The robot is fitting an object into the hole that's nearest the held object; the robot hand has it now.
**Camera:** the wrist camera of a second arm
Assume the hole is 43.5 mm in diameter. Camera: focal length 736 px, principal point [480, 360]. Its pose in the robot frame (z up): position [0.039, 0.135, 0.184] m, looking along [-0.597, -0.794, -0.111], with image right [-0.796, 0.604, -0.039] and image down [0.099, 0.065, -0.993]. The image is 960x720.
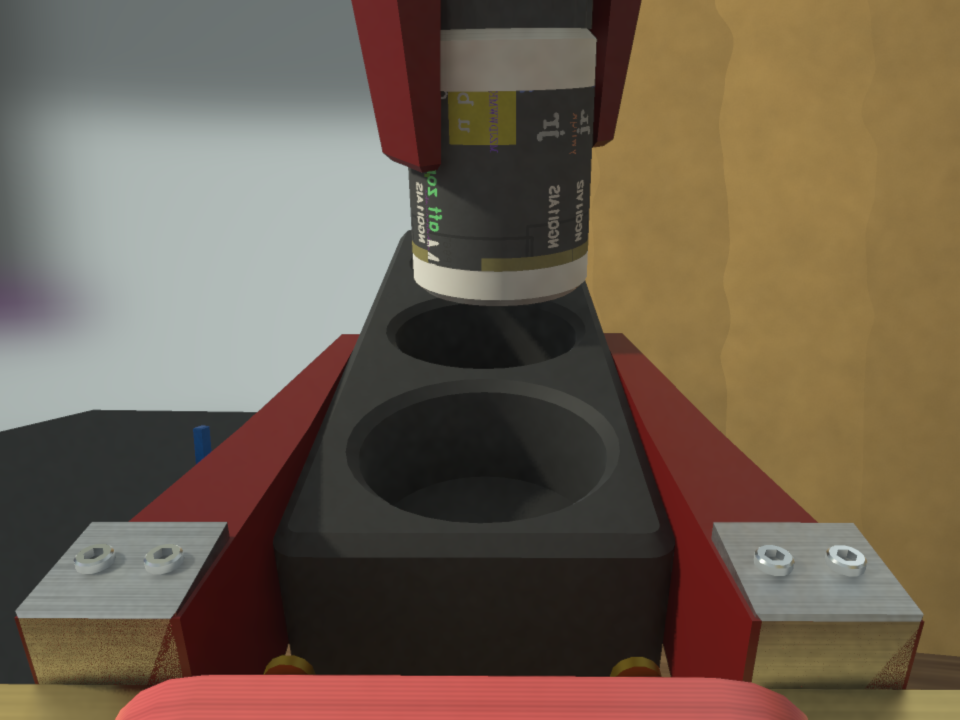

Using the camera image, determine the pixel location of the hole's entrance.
[485, 326]
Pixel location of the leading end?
[500, 281]
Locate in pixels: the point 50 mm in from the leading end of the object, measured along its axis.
[498, 61]
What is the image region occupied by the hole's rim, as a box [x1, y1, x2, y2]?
[394, 295, 576, 364]
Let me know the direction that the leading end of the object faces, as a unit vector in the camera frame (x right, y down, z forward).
[0.02, 0.92, 0.39]
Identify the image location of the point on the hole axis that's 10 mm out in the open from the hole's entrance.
[485, 286]
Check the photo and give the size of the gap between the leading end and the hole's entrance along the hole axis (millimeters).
8.4 mm
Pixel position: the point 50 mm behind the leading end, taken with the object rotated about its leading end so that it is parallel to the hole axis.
[500, 61]
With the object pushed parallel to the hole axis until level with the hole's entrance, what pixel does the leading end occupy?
[500, 313]
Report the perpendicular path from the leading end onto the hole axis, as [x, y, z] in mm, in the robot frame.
[7.8, 4.0, -2.5]
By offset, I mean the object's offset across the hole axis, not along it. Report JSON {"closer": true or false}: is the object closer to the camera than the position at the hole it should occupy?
{"closer": false}
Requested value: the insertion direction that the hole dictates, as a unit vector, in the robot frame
[-0.17, -0.27, -0.95]
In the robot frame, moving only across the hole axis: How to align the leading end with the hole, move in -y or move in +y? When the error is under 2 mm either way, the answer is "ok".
+y
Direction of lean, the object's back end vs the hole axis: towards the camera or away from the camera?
away
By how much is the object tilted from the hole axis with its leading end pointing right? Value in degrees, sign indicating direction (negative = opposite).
0
